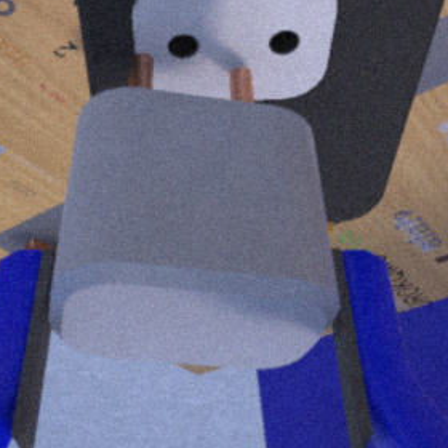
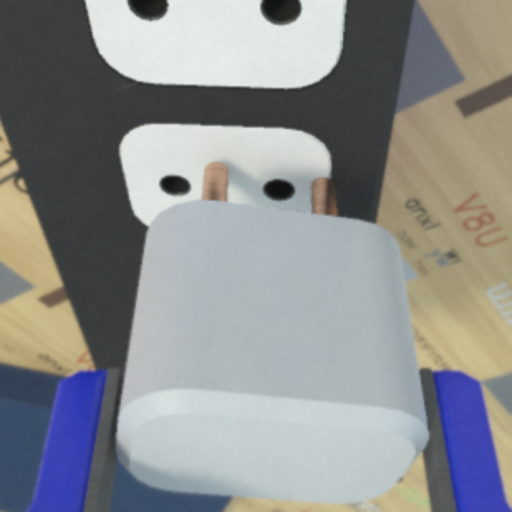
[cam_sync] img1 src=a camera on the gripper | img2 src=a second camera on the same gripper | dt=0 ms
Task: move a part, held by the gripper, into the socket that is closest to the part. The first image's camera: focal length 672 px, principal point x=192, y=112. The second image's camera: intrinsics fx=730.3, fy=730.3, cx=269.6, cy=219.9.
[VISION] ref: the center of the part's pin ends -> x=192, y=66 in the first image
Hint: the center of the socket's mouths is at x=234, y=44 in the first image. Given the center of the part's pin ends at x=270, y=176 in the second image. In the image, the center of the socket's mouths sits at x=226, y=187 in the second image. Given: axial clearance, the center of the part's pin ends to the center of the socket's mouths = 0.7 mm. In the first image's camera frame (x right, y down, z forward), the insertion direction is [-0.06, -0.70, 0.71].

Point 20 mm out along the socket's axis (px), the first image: x=246, y=119
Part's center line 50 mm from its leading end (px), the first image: x=192, y=312
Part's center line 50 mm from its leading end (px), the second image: x=270, y=442
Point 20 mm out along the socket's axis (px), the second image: x=215, y=277
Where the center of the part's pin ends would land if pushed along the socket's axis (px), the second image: x=270, y=173
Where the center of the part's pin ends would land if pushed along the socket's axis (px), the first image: x=191, y=63

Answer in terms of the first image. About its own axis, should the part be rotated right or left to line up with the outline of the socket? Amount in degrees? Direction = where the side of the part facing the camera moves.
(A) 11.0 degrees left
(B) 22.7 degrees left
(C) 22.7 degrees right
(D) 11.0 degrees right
A

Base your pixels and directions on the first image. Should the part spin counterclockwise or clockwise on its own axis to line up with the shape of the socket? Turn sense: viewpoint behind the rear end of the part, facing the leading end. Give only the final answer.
Counterclockwise

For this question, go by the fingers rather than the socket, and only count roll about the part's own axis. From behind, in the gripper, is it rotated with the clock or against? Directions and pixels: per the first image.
with

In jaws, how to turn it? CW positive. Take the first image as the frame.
-11.0°

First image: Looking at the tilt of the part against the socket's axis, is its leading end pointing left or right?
Right

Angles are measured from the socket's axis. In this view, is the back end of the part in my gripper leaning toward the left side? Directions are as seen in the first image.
Yes

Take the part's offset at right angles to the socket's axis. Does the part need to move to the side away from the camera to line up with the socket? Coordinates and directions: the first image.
No

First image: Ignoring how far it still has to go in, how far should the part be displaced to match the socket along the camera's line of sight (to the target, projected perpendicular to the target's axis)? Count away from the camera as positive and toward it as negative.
-3.3 mm

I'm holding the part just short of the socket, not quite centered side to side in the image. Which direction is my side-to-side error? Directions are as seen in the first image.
Leftward.

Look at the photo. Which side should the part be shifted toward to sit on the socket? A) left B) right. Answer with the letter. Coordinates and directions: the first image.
B

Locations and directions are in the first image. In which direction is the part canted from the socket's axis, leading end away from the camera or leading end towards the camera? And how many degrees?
Towards, 2.5 degrees

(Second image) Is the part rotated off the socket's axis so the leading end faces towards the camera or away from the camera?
Away

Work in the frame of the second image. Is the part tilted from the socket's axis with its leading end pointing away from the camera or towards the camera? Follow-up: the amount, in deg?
Away, 3.3 degrees

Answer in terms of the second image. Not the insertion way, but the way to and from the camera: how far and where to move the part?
5.1 mm farther from the camera

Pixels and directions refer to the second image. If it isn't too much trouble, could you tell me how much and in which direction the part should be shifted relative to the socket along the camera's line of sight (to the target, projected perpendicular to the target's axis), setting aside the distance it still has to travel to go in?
5.1 mm away from the camera
